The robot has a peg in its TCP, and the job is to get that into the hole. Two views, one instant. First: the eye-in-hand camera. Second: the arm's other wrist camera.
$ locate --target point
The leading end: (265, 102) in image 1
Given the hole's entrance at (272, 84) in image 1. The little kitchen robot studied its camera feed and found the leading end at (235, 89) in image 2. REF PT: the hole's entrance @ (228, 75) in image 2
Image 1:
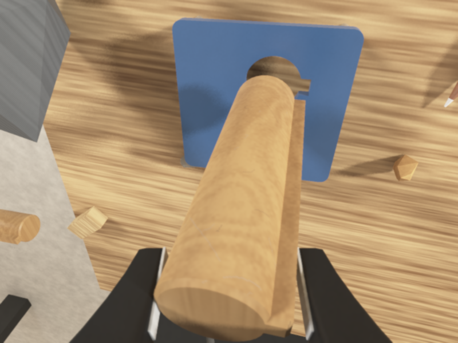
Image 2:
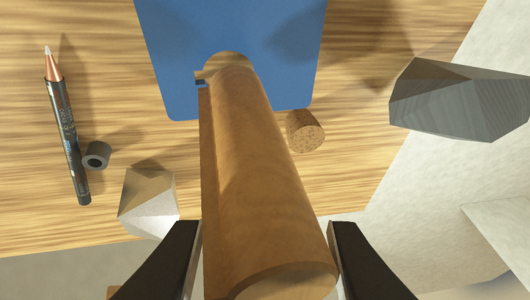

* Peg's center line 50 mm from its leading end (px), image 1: (246, 174)
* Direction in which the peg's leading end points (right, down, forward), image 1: [0.21, -0.64, 0.74]
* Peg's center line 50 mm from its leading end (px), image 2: (251, 157)
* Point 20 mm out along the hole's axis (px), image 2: (232, 96)
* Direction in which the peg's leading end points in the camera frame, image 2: [-0.20, -0.64, 0.74]
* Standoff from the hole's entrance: 17.1 mm
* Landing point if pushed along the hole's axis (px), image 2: (231, 72)
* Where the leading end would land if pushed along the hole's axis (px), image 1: (268, 87)
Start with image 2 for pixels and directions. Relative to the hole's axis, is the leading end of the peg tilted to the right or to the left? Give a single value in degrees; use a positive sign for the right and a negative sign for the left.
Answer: -1
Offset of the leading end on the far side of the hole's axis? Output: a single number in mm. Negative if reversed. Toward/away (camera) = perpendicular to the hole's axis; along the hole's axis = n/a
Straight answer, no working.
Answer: -1.5
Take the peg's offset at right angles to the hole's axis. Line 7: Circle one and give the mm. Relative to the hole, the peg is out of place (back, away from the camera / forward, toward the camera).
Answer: Forward, toward the camera, 1.5 mm
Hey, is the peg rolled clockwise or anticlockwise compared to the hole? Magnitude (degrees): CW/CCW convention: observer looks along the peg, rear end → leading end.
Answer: 0°
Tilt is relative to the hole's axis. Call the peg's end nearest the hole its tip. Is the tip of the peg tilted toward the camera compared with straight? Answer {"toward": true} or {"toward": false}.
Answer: {"toward": false}
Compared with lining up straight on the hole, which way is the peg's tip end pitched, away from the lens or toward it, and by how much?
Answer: Away from the lens, 4°
